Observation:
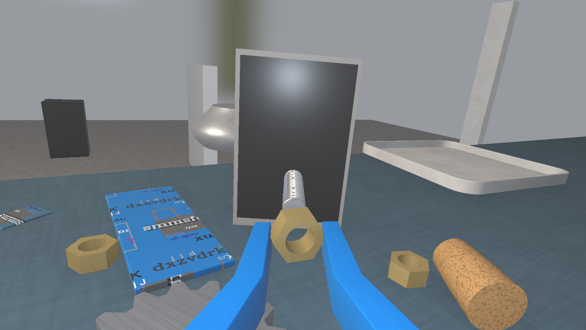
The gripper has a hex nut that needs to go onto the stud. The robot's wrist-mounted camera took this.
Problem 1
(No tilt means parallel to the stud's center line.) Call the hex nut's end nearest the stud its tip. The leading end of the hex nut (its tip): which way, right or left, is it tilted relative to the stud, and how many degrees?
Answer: Left, 14°

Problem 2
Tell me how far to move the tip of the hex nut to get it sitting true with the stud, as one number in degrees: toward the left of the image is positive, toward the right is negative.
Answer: -14°
